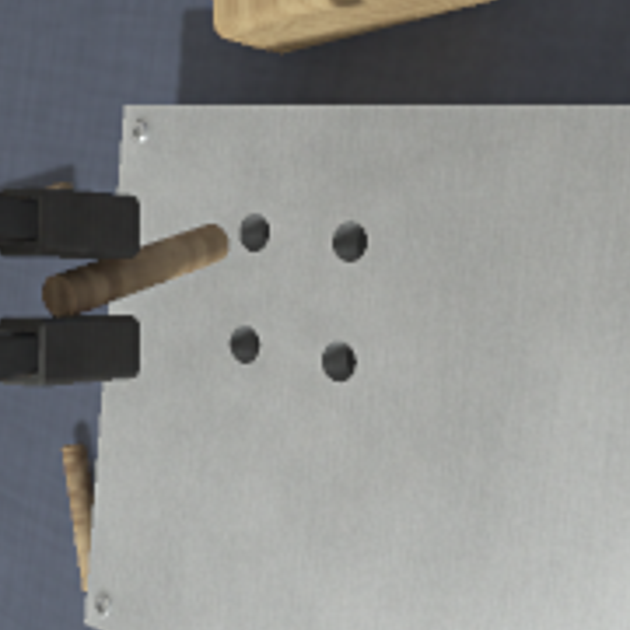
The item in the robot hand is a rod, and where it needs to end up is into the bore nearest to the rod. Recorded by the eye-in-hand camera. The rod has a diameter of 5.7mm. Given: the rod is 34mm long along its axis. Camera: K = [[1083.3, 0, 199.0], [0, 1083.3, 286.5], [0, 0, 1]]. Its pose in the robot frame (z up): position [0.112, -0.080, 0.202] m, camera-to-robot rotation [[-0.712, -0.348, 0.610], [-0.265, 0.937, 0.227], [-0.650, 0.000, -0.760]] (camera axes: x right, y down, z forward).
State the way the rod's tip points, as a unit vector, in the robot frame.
[0.14, -0.20, -0.97]

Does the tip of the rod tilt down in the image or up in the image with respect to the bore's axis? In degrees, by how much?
up, 13°

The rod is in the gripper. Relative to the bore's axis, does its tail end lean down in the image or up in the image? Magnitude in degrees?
down, 13°

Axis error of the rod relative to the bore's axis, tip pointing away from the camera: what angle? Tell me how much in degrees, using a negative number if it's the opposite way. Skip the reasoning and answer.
+4

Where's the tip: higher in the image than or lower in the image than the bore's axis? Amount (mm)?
lower, 1.2 mm

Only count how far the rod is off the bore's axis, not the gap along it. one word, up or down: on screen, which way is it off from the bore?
down
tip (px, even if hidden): (215, 242)
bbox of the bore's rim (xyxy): [332, 221, 367, 262]
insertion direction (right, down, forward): [0.65, 0.00, 0.76]
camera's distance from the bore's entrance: 18.6 cm
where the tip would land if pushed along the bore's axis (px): (349, 248)
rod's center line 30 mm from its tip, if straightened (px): (60, 234)
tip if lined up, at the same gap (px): (215, 234)
